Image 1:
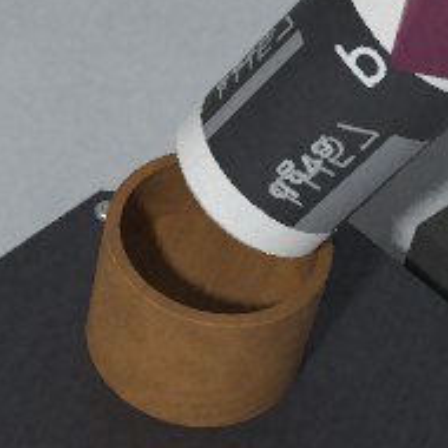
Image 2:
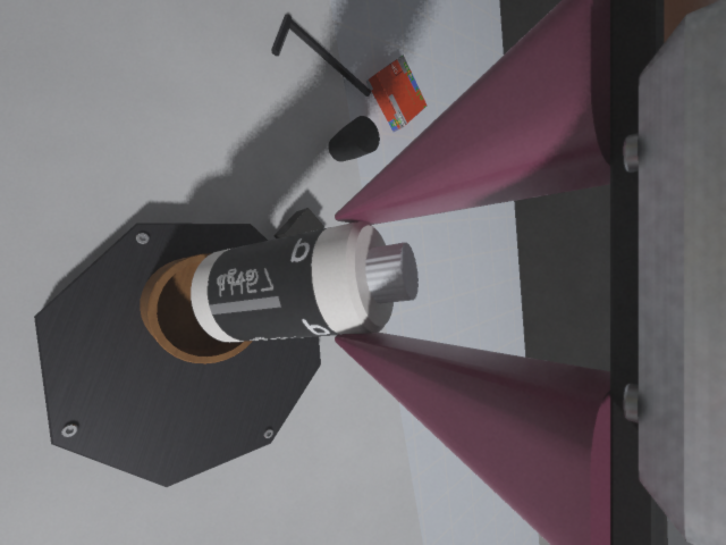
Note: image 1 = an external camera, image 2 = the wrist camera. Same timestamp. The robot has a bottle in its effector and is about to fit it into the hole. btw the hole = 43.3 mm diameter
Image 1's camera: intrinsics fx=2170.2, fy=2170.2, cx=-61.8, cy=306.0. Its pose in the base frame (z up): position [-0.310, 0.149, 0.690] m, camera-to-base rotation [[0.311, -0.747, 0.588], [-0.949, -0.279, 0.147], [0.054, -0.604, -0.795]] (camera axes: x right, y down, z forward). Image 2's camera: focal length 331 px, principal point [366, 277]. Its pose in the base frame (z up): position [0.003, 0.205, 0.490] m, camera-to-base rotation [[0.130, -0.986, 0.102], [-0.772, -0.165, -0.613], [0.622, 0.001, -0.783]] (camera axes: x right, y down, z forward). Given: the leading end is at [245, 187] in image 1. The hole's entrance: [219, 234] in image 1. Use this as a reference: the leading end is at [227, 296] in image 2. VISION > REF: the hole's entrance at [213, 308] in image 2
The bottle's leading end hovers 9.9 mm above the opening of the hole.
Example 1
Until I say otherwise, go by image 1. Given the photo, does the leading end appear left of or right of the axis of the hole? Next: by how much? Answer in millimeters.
right, 2.9 mm
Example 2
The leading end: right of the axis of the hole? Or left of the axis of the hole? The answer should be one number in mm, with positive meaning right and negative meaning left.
2.9
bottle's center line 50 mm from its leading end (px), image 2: [327, 282]
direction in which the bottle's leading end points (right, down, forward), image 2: [-0.91, 0.12, 0.40]
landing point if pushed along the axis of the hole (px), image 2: [221, 295]
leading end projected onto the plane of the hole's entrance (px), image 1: [237, 216]
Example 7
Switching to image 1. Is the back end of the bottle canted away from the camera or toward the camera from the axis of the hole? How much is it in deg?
away, 12°
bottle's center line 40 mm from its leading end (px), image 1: [367, 69]
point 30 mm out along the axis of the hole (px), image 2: [233, 314]
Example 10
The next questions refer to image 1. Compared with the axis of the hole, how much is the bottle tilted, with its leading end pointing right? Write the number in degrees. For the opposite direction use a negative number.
-27
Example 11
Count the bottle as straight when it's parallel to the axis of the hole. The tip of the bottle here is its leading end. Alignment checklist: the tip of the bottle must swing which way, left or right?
right
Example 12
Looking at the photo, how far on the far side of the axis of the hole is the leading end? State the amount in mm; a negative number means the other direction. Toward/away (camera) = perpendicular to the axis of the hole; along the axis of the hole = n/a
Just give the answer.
6.2
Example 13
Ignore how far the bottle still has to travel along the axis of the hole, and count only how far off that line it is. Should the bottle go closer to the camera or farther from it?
Closer
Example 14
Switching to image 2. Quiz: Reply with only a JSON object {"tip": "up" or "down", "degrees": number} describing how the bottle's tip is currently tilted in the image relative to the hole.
{"tip": "down", "degrees": 7}
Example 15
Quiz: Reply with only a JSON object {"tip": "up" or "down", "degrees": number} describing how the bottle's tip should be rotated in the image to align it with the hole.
{"tip": "up", "degrees": 7}
